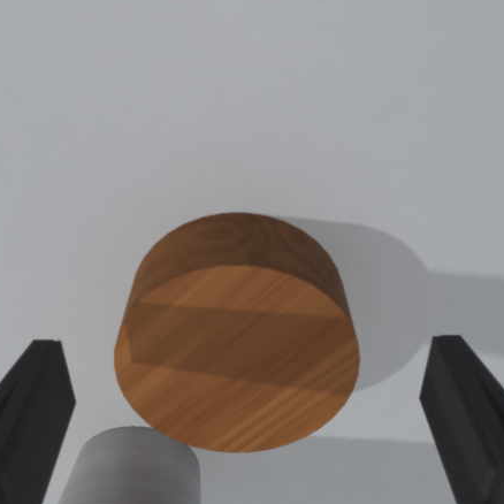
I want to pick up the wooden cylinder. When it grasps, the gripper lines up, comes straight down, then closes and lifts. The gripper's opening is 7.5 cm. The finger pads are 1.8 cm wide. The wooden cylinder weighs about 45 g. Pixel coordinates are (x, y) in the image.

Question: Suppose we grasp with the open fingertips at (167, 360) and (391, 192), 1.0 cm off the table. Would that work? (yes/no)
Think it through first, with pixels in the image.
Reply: Way in: a finger hits the wooden cylinder at (181, 419).
Answer: no
